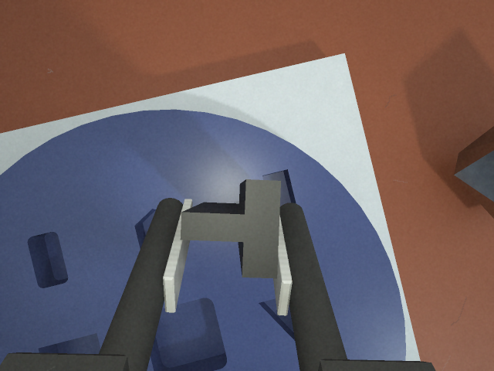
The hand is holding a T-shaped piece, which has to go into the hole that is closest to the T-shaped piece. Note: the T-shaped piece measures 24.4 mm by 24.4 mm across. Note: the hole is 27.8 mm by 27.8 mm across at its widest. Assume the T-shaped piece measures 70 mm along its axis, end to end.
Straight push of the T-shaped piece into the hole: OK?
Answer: Not yet. Turn the T-shaped piece 16° counterclockwise, as seen from its tail end. Shift the T-shaped piece 16.0 mm right and 2.1 mm up in the image. Then push it straight in.
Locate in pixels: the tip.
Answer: (231, 211)
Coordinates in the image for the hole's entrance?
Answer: (265, 205)
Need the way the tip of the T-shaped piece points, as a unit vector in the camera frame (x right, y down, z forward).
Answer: [-0.04, 0.01, 1.00]
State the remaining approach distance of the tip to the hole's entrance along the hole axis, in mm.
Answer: Can't tell exactly from nearly end-on: roughly 1 to 18 mm. A side view would settle it.
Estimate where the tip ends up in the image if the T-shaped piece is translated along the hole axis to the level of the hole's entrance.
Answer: (231, 210)
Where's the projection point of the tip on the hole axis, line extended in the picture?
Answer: (267, 206)
